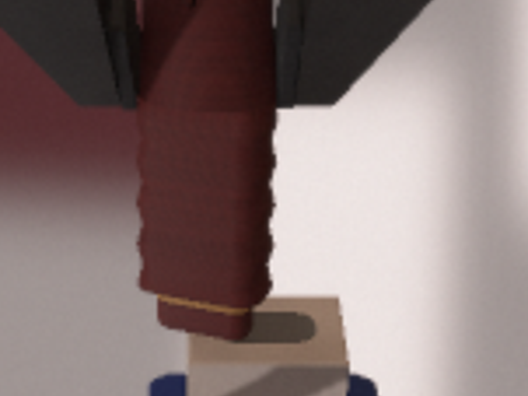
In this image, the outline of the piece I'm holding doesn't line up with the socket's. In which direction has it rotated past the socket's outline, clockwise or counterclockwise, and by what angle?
Clockwise, 20°.
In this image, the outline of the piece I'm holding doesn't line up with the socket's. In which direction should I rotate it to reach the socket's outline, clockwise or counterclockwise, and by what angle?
Counterclockwise, 20°.
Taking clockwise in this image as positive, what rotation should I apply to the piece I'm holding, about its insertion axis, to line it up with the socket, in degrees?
-20°
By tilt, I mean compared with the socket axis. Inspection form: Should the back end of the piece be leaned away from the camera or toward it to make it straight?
The back end should be leaned 15° toward the camera.
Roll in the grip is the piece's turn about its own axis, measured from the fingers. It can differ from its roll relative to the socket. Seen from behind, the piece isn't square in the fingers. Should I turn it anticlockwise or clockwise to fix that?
anticlockwise
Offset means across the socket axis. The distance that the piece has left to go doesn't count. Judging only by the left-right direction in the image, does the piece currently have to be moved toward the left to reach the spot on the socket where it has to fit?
No
